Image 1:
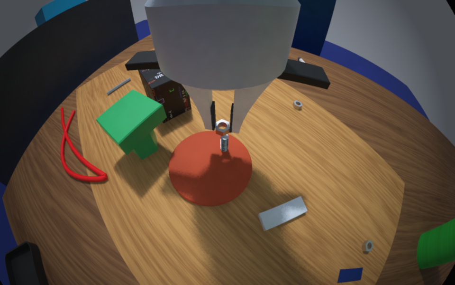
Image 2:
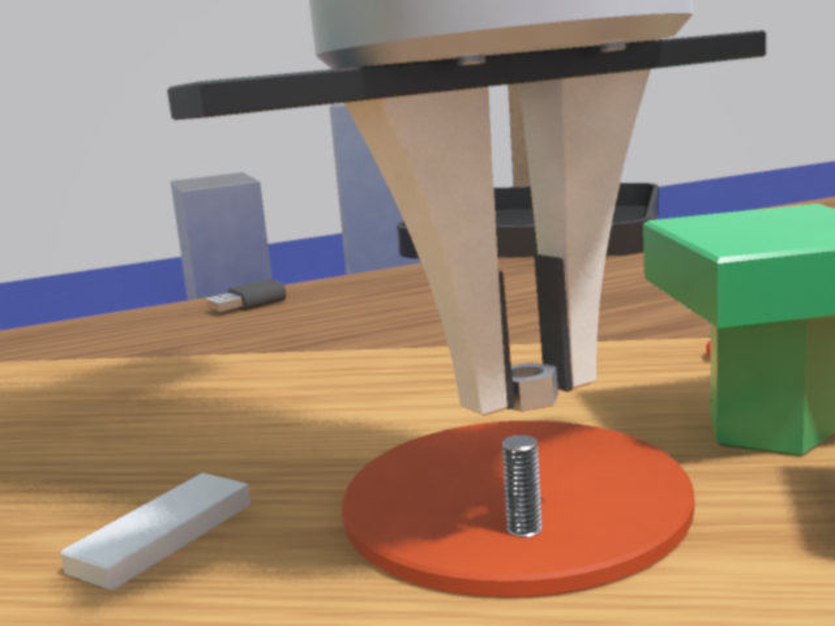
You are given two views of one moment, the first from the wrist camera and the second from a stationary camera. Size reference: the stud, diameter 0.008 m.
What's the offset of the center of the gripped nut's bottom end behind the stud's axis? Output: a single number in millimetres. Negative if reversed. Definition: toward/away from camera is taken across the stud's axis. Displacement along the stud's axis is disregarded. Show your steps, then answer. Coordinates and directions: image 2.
Image 2: leading end at [527, 401], stud at [519, 441]
Image 1: leading end at [222, 130], stud at [224, 136]
Let g be the gap along the axis, d the offset away from image 2's camera, and s the offset to the right in image 2
s ≈ 2.1 mm
In image 2 it looks 8.8 mm out along the axis: 0.92 g + 0.4 d = 8.8
In image 1 it looks 5.8 mm out along the axis: 0.61 g - 0.59 d + 0.53 s = 5.8
Solving: g = 9.0 mm, d = 1.3 mm
Answer: 1.3
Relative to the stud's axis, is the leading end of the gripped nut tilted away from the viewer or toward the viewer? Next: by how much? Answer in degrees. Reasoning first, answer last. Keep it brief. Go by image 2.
If it were straight, the gripped nut would be seen about 69° from end-on
It's seen about 72° from end-on
Its rear end leans 72 - 69 = 3° away from the viewer, so its leading end points toward the viewer
Answer: 3 degrees toward
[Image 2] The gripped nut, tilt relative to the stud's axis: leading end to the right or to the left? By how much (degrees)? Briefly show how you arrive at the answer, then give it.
Leading end at [527, 401]
10 mm back along its center line: [523, 357]
If it were straight, that would be at [525, 358]
The difference has a component of 1.3 px to the left
At about 4.61 px/mm, that's 1.3 / 4.61 = 0.3 mm
Its rear end leans asin(0.3 / 10) = 2° that way, so its leading end points to the right
Answer: 2 degrees right
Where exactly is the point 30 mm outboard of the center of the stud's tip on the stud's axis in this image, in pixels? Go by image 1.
[225, 114]
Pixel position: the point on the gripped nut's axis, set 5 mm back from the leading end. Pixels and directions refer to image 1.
[222, 126]
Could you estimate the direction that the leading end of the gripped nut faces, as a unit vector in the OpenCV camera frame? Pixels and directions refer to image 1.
[0.00, 0.55, 0.84]
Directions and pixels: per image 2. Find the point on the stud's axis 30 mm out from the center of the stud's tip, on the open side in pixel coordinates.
[512, 312]
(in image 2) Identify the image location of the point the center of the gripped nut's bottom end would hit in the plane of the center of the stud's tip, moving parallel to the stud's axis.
[529, 438]
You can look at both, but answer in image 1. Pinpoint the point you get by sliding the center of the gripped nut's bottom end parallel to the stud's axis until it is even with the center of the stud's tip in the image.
[222, 136]
